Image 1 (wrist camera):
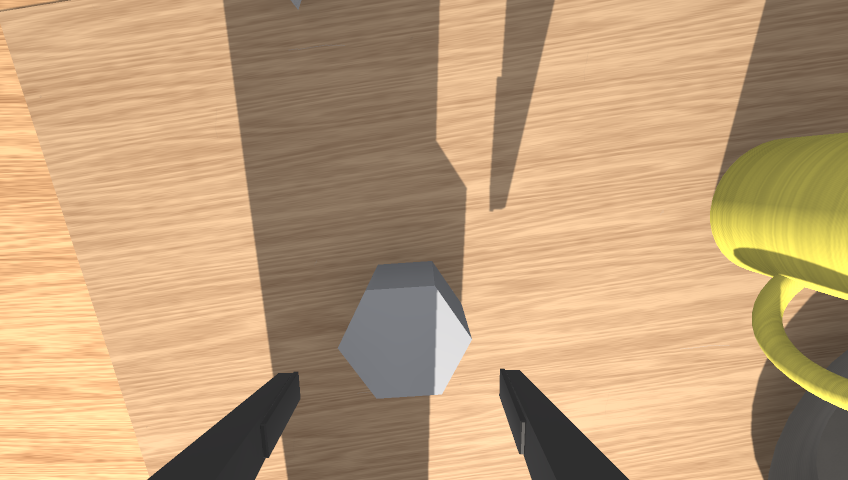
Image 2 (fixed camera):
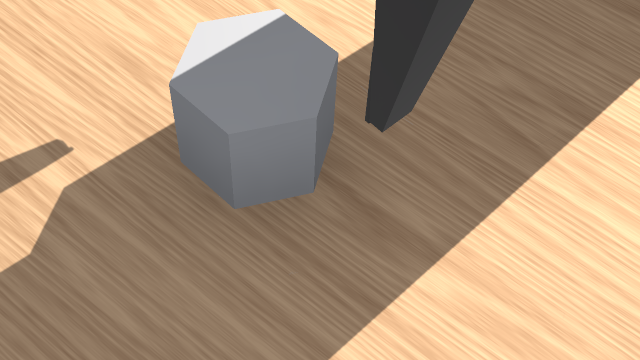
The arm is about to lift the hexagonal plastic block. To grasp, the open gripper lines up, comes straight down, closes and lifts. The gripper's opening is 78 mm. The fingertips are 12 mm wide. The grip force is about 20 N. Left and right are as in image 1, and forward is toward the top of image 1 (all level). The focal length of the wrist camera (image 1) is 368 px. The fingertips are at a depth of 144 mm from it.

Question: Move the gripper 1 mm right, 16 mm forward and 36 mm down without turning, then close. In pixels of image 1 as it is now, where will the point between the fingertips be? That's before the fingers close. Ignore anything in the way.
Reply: (406, 310)

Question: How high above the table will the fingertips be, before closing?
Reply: 11 mm

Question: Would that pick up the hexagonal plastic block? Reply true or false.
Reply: true

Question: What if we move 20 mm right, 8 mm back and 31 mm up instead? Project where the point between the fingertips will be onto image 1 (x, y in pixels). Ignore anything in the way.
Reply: (457, 464)
